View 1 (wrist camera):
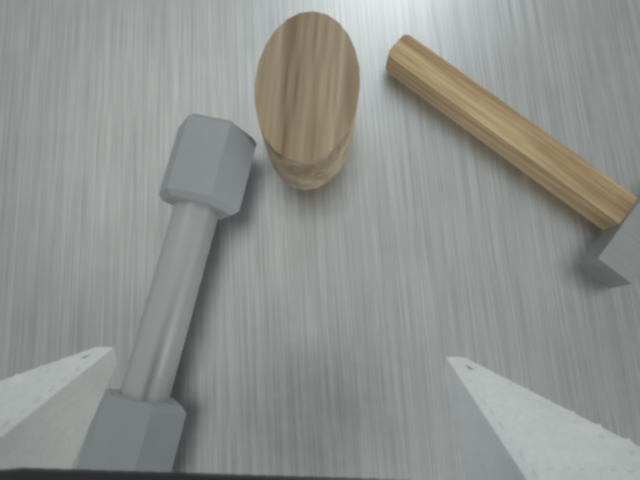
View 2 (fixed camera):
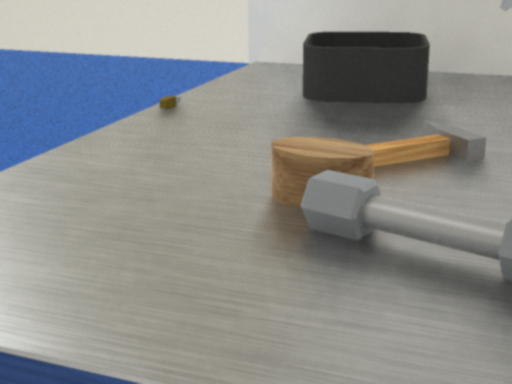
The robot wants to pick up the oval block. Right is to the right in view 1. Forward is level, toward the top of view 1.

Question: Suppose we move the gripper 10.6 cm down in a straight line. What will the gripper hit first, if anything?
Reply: Nothing
